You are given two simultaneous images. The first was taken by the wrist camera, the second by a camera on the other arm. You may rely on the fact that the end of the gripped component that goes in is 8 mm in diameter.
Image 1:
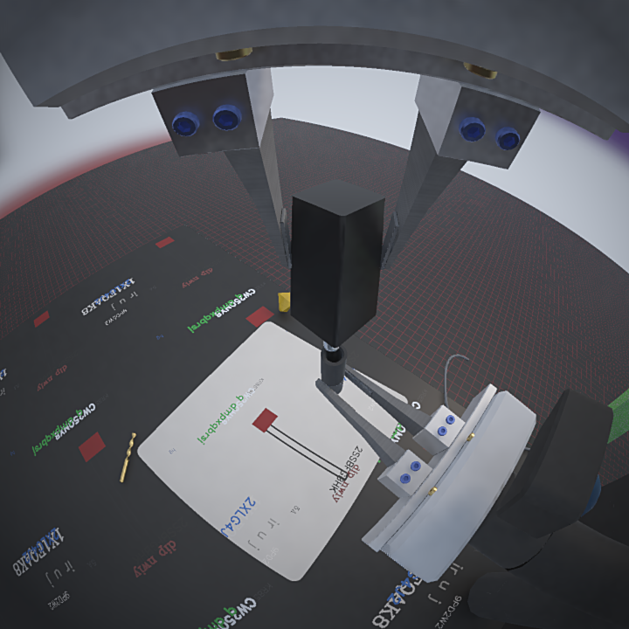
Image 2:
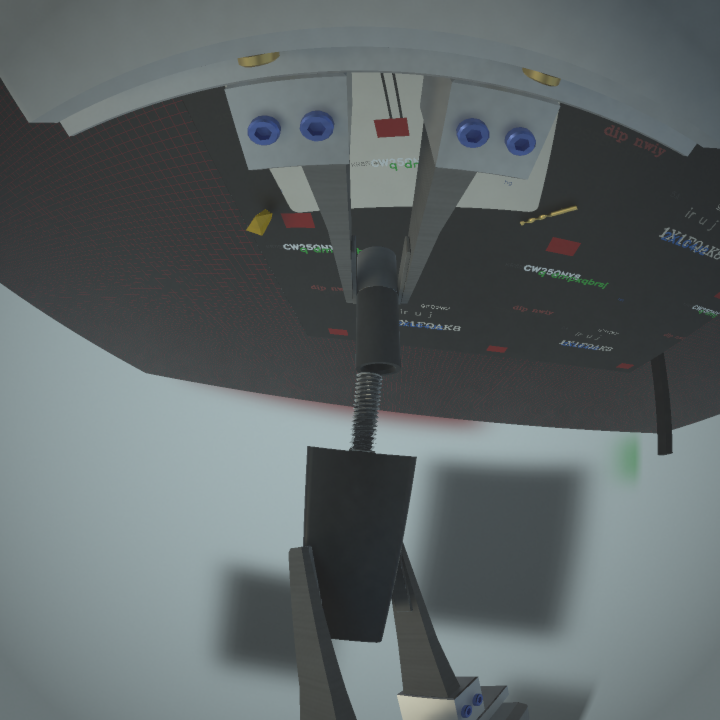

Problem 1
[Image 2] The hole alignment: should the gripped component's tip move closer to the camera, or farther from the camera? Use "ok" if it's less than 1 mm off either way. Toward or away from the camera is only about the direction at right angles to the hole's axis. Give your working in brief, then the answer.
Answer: Image 2: tip at (369, 375), hole at (378, 369)
Image 1: tip at (331, 345), hole at (333, 354)
Let g be the gap along the axis, d the offset away from image 2's camera, and s the offset to the right in image 2
s ≈ -2.6 mm
In image 2 it looks 1.7 mm out along the axis: 0.95 g + 0.3 d = 1.7
In image 1 it looks -1.5 mm across the axis (right is positive): -0.79 d - 0.62 s = -1.5
Solving: g = 0.5 mm, d = 3.9 mm
Answer: Closer
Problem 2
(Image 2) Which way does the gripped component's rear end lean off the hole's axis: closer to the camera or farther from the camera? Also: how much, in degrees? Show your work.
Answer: Tip at (369, 375)
50 mm back along its center line: (352, 541)
If it were straight, that would be at (368, 544)
The difference has a component of 2.1 px farther from the camera
At about 0.7 px/mm, that's 2.1 / 0.7 = 3.0 mm
Its rear end leans asin(3.0 / 50) = 3° that way, so its tip points closer to the camera
Answer: 3° farther
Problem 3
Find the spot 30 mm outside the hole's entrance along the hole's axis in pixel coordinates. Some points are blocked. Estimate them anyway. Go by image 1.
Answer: (336, 317)
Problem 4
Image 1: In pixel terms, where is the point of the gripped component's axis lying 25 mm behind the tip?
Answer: (333, 310)
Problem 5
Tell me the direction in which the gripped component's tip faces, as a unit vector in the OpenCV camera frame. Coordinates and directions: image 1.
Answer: [0.01, 0.69, 0.72]
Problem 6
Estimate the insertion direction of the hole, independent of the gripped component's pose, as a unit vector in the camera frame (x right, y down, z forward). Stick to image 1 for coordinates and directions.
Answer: [0.03, 0.61, 0.79]
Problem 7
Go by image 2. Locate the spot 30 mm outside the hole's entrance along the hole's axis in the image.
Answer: (378, 474)
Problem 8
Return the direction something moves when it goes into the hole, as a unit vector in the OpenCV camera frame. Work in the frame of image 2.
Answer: [0.01, -0.94, 0.33]
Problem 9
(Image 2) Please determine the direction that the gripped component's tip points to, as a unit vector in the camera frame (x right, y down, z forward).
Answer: [0.10, -0.96, 0.27]
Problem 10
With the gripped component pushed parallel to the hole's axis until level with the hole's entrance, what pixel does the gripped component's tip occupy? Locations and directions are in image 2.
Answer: (369, 373)
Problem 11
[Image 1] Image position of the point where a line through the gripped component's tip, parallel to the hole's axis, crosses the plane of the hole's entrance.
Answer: (331, 346)
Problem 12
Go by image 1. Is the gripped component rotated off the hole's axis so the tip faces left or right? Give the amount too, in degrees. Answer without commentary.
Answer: 1° left
